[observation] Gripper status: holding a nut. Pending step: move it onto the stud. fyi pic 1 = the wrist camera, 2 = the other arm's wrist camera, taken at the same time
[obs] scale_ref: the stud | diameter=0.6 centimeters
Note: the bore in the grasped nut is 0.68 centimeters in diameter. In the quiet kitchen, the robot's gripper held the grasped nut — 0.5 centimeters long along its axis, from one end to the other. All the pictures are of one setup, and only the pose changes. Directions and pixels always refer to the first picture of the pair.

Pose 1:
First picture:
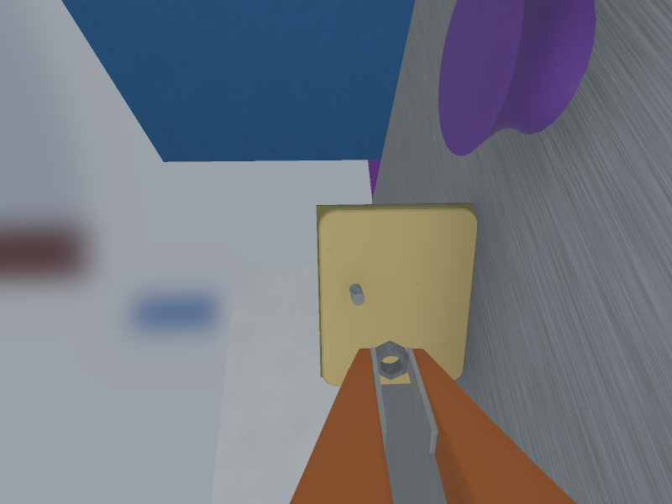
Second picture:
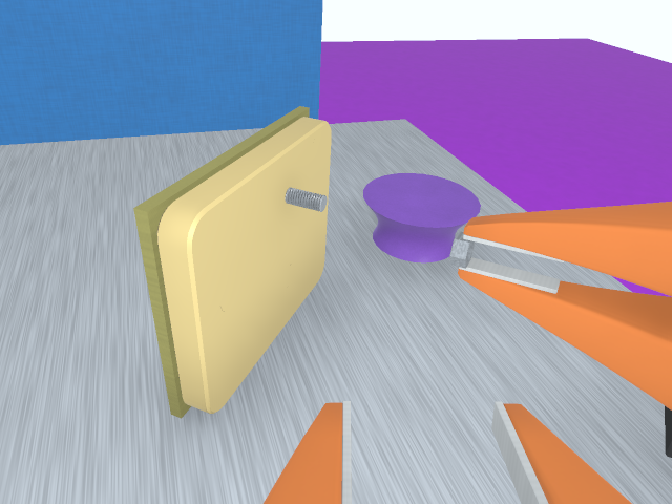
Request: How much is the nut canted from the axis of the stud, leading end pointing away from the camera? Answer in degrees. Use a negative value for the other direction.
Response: -4

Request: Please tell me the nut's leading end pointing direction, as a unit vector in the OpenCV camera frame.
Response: [0.02, -0.35, 0.94]

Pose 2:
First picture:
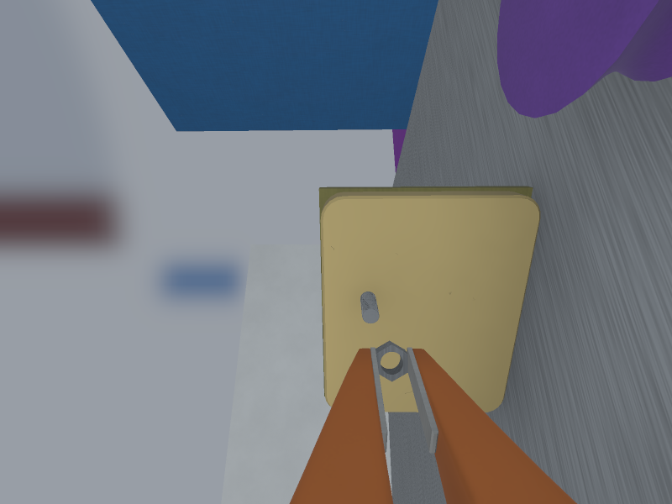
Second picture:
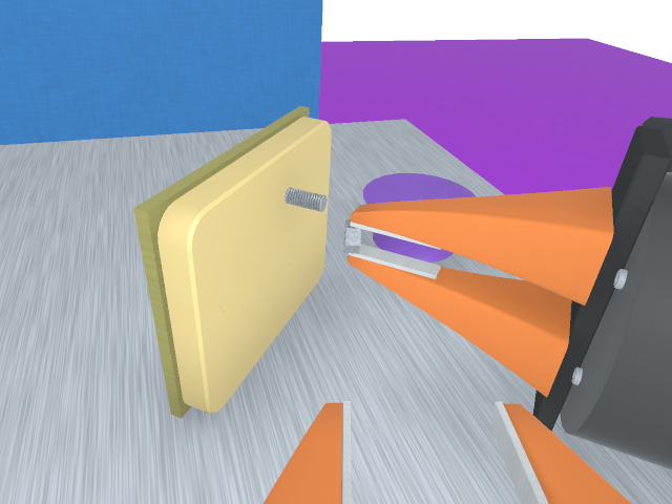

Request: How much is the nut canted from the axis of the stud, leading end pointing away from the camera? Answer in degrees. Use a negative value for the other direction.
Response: 20

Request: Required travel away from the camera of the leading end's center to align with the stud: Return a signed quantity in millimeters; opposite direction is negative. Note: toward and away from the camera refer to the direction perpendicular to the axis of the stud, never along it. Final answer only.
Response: -9.1

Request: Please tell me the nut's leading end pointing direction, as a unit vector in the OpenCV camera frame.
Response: [0.02, 0.02, 1.00]

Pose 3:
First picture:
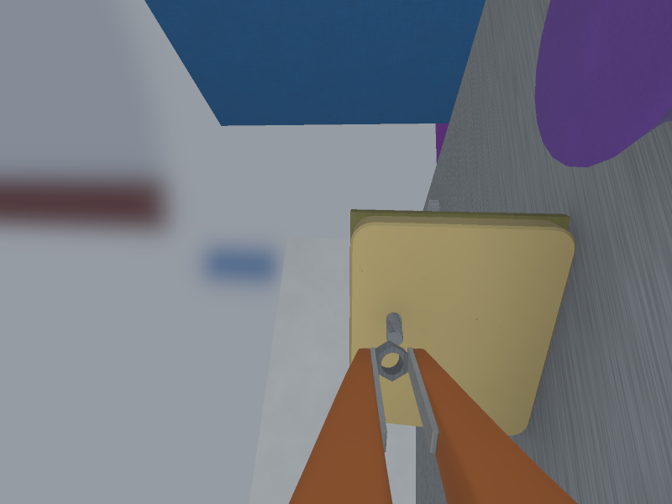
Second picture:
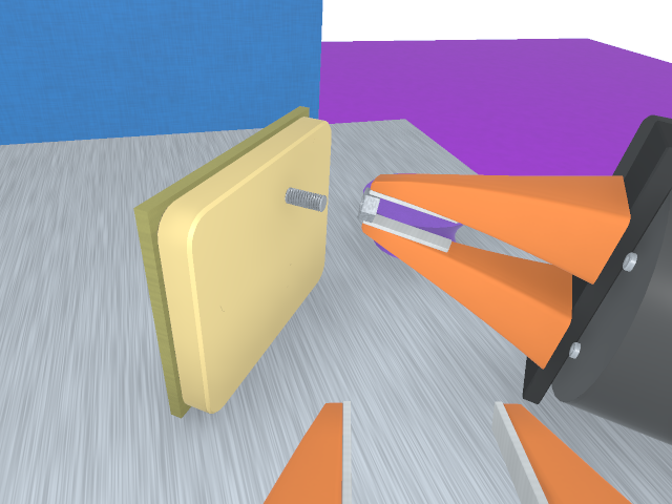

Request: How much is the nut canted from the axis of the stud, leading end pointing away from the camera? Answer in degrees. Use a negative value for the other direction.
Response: 16

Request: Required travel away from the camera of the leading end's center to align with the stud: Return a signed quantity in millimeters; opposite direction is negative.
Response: 2.5

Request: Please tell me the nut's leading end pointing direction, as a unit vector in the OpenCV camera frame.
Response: [-0.07, -0.08, 0.99]
